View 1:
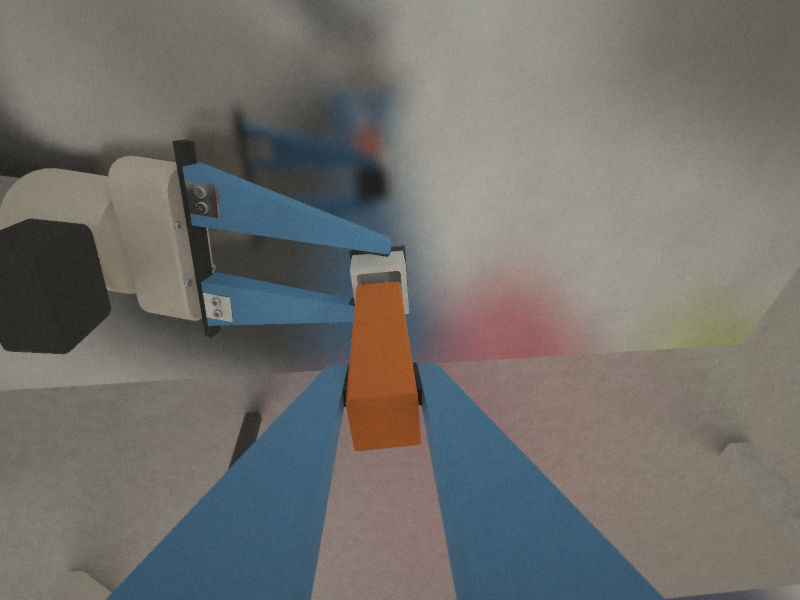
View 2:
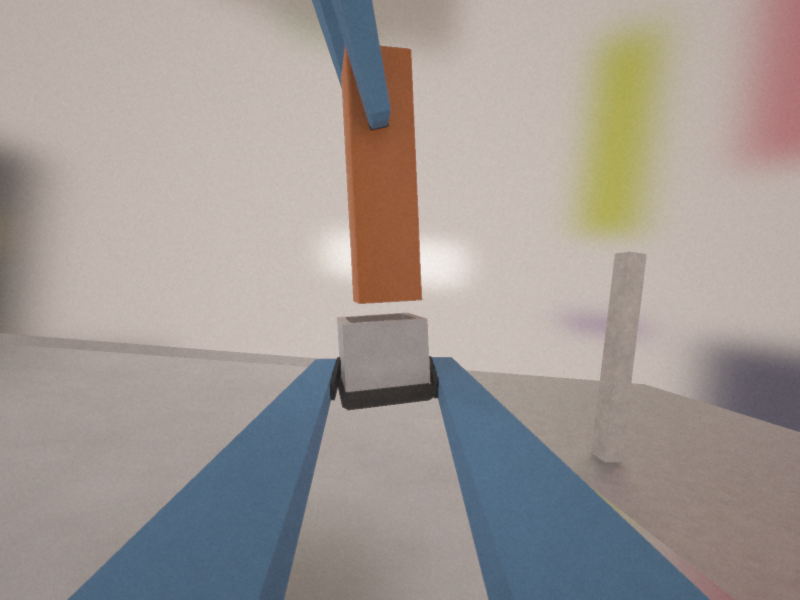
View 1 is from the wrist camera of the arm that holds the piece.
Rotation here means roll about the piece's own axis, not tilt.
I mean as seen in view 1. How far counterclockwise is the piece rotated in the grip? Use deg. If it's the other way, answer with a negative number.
5

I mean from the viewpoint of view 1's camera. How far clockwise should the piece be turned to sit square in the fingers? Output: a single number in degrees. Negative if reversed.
5

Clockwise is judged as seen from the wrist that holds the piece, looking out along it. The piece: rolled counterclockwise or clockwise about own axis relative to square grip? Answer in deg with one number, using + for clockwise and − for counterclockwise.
-5
